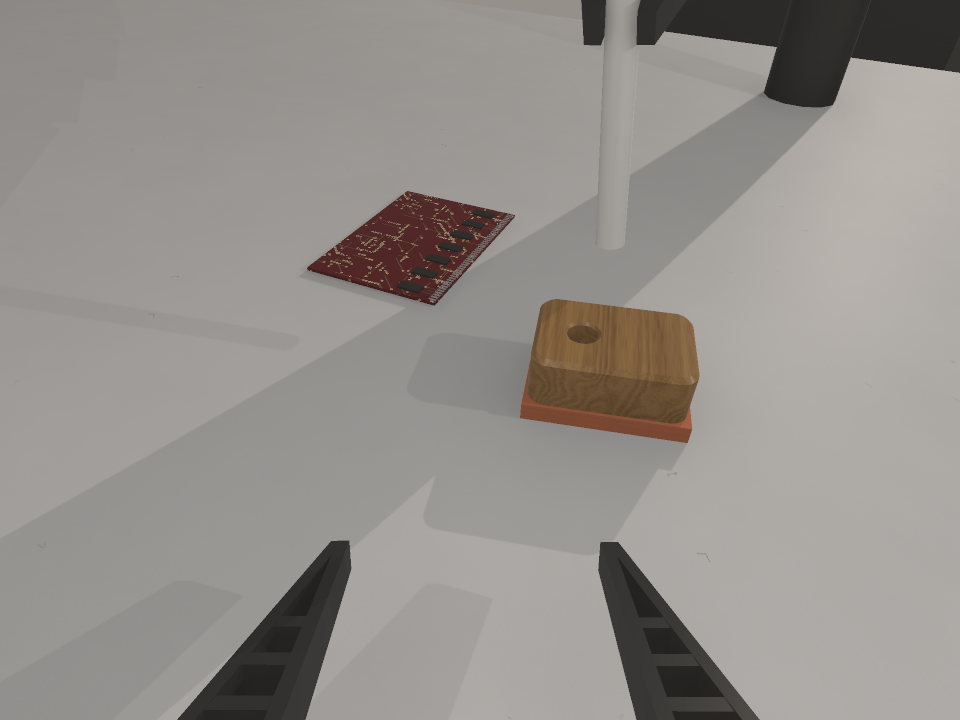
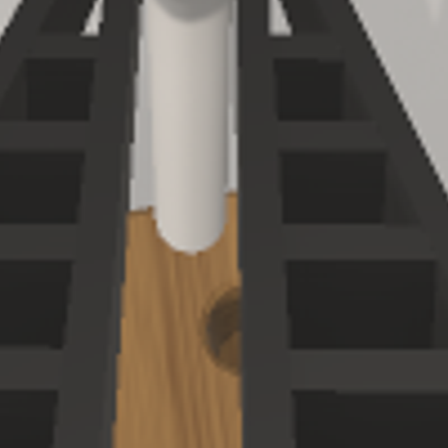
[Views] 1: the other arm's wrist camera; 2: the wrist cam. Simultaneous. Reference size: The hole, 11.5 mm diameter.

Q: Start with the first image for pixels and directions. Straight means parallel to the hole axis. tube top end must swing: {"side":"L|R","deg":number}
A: {"side":"R","deg":5.8}
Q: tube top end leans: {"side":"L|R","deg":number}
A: {"side":"L","deg":5.8}
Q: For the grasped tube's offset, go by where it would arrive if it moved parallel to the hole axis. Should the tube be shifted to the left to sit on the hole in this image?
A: Yes
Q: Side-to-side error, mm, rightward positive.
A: 4 mm
